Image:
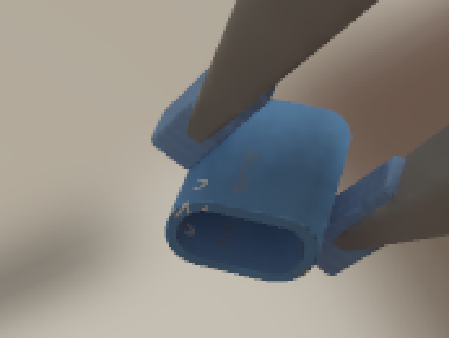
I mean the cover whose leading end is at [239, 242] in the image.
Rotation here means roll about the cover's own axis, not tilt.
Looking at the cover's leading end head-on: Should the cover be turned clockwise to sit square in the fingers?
yes
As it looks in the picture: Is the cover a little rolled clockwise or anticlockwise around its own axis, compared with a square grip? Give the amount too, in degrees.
anticlockwise, 30°
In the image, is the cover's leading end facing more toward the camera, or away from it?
toward
